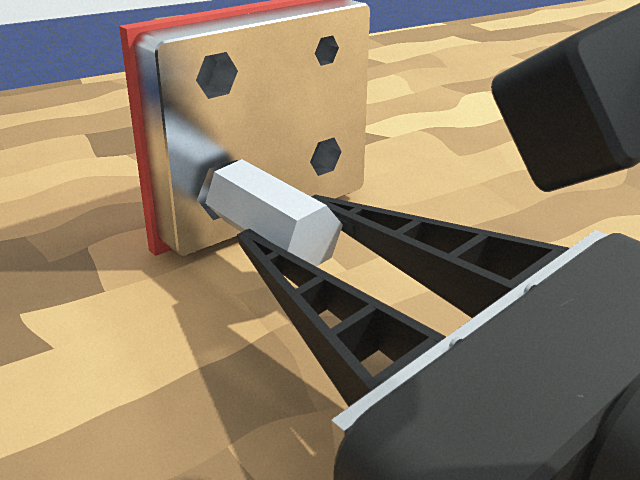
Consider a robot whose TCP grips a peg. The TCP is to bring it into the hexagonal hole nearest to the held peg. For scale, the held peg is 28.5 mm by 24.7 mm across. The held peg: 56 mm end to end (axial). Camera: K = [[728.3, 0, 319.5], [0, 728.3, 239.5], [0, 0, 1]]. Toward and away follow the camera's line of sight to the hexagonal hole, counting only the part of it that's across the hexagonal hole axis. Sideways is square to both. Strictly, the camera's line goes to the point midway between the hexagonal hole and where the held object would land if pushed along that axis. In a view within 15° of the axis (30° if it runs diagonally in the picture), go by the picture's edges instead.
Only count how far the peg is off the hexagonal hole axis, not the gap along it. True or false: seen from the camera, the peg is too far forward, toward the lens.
True
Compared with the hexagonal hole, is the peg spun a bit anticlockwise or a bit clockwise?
anticlockwise
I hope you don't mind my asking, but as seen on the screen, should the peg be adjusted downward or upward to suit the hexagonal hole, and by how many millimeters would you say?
Downward, 1.7 mm
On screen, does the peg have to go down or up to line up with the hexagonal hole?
Down
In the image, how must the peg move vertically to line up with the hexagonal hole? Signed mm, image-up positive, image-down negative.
-1.7 mm
